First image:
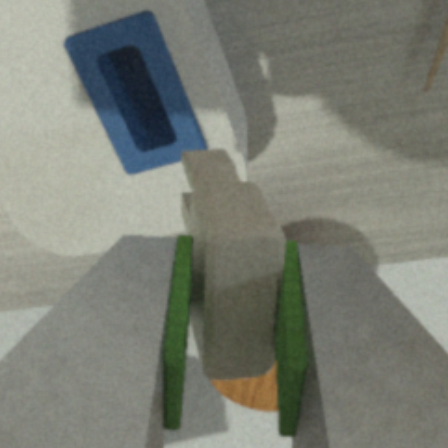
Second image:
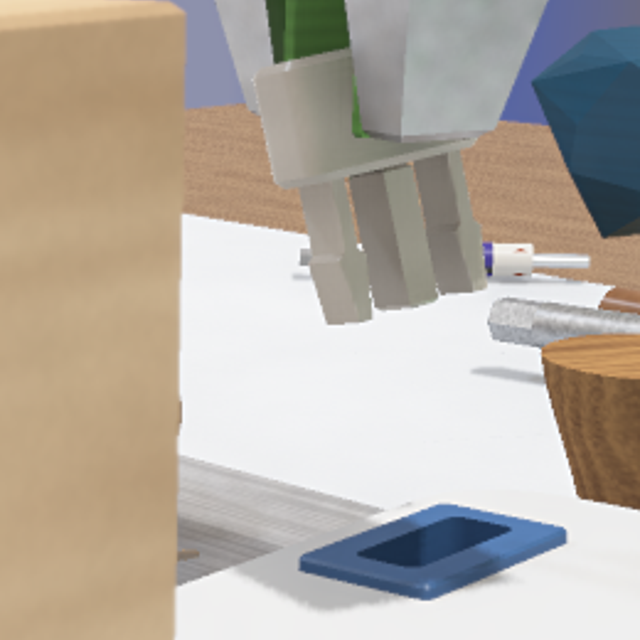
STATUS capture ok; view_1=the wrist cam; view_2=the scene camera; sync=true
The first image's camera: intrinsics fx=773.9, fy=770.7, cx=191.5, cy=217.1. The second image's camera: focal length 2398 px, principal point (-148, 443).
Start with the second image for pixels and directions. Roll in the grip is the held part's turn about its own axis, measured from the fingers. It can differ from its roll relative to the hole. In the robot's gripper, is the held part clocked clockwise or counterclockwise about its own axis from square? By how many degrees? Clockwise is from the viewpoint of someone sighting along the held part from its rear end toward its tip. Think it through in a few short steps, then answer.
Across its tip, its midline runs from (342, 324) to (470, 290)
Square in the fingers, that would run from (341, 324) to (471, 290)
So it's rolled about 1° counterclockwise
Answer: counterclockwise, 1 degree

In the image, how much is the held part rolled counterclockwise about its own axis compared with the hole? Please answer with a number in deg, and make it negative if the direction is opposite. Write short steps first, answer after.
Across its tip, its midline runs from (342, 324) to (470, 290)
Matched to the hole, that would run from (363, 322) to (449, 292)
So it's rolled about 21° clockwise
Answer: -21

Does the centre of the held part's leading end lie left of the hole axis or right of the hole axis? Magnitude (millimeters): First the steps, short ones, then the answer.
Tip at (407, 307), hole at (435, 541)
Gap along the axis ≈ 24.2 mm
Pushed straight in, it lands at (399, 508)
Its miss has a component of 37.9 px left
Scale that way ≈ 8.9 px/mm
Offset = 37.9 / 8.9 = 4.3 mm
Answer: left, 4.3 mm

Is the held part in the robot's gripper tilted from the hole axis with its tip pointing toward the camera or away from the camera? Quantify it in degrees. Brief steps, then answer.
If it were straight, the held part would be seen about 79° from end-on
It's seen about 85° from end-on
Its rear end leans 85 - 79 = 6° away from the camera, so its tip points toward the camera
Answer: toward, 6 degrees

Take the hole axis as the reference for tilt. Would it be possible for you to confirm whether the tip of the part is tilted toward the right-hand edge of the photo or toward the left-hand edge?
It is tilted toward the right-hand edge.

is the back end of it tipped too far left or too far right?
left

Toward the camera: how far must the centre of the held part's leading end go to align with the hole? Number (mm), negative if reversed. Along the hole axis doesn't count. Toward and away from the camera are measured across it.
13.2
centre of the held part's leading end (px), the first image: (202, 200)
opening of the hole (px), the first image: (138, 100)
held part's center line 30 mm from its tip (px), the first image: (243, 309)
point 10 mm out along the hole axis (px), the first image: (131, 128)
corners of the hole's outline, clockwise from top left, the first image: (93, 56), (136, 42), (179, 142), (139, 153)
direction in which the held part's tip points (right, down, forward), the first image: [-0.16, -0.49, 0.86]
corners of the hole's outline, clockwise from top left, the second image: (350, 554), (454, 515), (517, 528), (415, 569)
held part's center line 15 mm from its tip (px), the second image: (381, 179)
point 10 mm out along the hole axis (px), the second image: (439, 455)
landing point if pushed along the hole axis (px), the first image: (208, 126)

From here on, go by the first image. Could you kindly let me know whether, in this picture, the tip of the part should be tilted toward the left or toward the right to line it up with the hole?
The tip should be tilted toward the right.

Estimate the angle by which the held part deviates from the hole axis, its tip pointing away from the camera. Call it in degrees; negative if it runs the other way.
9
